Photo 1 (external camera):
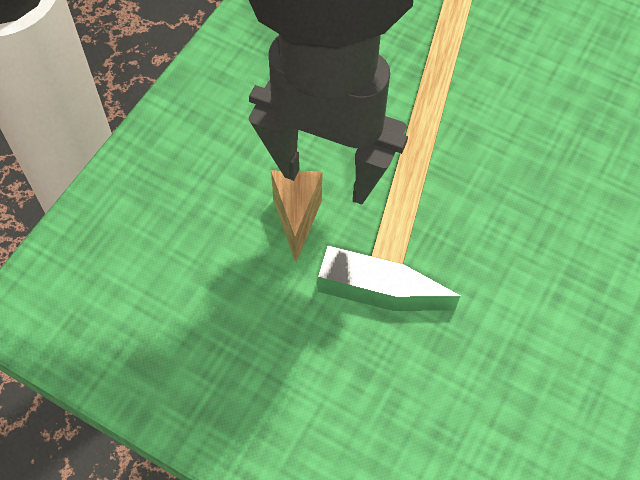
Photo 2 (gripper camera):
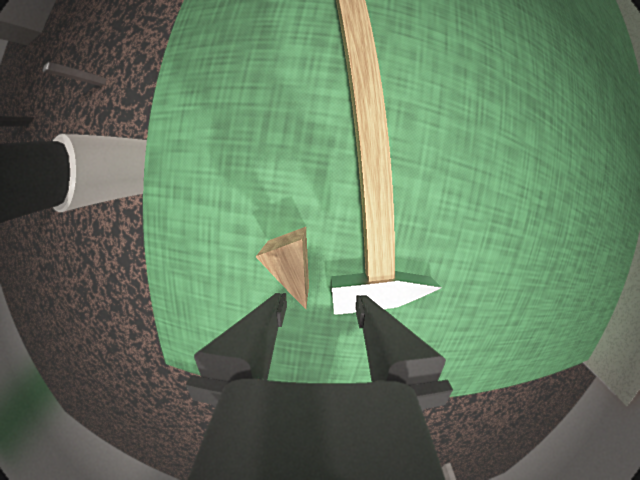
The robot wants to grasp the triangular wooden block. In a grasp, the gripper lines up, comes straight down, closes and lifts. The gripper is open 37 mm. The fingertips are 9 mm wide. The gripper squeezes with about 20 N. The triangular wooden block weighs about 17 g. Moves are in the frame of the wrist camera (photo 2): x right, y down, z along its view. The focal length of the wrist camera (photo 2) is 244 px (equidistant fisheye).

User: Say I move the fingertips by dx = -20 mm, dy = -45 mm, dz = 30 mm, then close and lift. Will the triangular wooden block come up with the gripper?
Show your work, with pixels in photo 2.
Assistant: Open fingertips: [262, 221] and [318, 221]
Their height above the table: 25 mm
Way in: clear.
Between the pads: nothing. They close 5 mm to the side of it.
Answer: No.
